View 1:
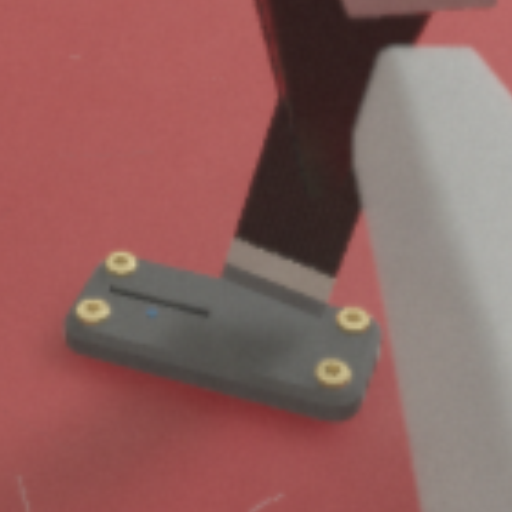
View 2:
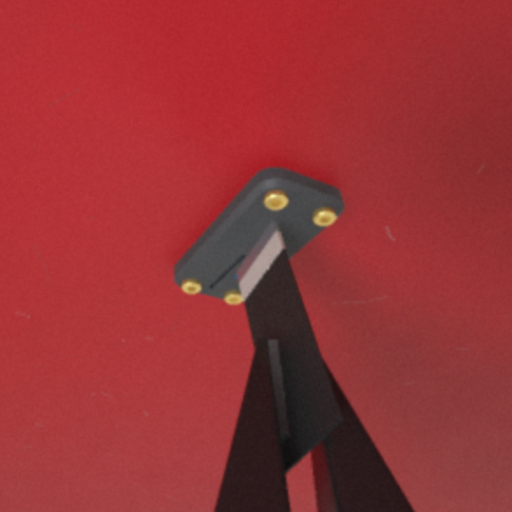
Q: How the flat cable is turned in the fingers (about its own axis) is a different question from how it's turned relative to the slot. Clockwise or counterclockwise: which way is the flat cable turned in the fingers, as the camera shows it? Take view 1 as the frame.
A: clockwise
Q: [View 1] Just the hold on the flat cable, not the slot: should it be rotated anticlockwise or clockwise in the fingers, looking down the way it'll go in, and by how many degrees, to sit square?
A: Anticlockwise, 25.0°
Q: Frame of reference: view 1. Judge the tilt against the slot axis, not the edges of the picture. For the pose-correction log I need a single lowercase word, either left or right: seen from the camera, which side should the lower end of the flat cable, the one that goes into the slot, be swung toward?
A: right
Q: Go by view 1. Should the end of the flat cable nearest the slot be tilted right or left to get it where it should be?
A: right
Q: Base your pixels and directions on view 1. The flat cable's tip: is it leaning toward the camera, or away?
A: away
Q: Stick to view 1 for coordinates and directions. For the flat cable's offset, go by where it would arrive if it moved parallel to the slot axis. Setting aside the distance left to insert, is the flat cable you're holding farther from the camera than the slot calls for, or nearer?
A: Nearer
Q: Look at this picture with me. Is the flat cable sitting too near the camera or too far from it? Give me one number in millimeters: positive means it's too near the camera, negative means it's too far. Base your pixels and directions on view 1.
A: +3 mm
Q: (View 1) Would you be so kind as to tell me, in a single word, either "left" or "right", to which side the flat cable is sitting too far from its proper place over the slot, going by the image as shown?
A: right
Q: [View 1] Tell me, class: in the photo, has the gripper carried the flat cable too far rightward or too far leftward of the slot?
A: It has carried it too far rightward.
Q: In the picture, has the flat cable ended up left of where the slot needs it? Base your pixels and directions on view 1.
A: No
